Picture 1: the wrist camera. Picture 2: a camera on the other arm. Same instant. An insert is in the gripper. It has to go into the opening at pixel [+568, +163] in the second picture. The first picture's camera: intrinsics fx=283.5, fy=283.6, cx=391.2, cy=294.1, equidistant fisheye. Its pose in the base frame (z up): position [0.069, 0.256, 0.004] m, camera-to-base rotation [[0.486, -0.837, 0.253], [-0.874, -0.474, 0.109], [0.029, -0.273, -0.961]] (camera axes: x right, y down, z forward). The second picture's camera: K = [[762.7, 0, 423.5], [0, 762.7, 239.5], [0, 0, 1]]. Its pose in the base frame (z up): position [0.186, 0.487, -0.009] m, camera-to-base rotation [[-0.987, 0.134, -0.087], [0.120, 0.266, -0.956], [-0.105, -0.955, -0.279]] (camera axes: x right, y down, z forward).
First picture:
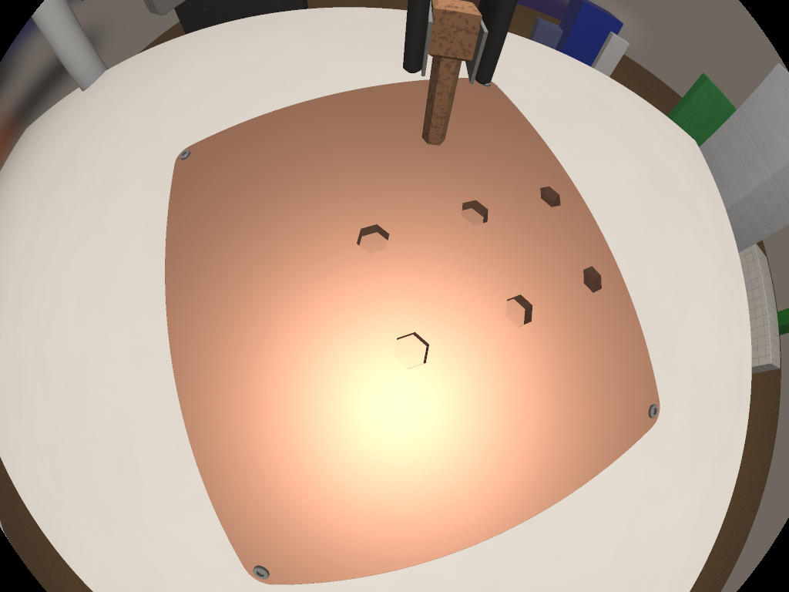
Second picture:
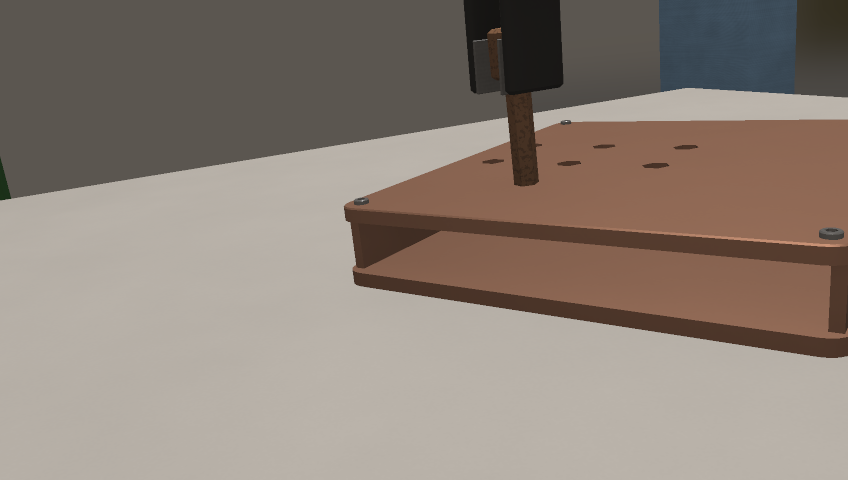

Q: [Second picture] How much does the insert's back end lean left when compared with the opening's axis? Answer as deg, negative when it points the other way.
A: 1
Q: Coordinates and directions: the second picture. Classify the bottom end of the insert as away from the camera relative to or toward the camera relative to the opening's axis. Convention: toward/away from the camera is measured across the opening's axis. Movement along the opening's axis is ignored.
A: Toward
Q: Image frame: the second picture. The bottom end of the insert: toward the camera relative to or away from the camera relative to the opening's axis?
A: Toward
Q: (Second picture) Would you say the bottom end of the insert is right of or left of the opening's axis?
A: Left
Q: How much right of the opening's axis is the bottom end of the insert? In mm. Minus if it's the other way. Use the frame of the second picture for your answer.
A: -12.9
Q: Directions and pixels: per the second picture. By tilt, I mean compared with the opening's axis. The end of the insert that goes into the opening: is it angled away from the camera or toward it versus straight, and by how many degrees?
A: Away from the camera, 2°
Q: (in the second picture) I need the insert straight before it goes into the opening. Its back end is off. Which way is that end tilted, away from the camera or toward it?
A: Toward the camera.
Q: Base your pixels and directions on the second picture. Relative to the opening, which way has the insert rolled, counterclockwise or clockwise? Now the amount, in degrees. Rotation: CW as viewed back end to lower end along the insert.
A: Clockwise, 23°
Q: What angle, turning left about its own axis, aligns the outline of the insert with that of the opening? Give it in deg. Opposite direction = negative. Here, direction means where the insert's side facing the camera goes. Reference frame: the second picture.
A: -23
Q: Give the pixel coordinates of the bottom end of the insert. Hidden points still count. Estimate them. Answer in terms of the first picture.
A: (433, 138)
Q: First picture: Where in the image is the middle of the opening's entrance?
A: (475, 212)
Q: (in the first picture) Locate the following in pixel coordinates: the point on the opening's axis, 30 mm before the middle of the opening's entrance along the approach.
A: (518, 129)
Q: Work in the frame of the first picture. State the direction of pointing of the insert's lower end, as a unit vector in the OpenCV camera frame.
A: [-0.02, 0.31, 0.95]
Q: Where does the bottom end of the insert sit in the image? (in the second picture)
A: (526, 183)
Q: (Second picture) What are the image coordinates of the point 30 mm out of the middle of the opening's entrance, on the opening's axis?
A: (563, 66)
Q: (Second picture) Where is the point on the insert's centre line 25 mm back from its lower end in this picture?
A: (518, 96)
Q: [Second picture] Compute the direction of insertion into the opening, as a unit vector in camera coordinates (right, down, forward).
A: [0.10, 0.95, 0.28]
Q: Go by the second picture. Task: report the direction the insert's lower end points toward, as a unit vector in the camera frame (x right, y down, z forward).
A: [0.13, 0.94, 0.31]
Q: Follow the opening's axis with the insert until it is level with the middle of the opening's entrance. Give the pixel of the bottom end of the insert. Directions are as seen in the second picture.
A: (526, 184)
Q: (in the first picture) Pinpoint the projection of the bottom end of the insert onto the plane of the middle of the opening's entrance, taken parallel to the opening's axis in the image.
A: (433, 139)
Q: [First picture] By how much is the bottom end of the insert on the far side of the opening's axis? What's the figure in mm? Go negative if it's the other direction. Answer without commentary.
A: 22.4
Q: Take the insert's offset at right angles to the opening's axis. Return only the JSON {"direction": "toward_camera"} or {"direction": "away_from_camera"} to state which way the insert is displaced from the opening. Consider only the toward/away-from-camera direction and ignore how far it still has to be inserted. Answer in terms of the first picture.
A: {"direction": "away_from_camera"}
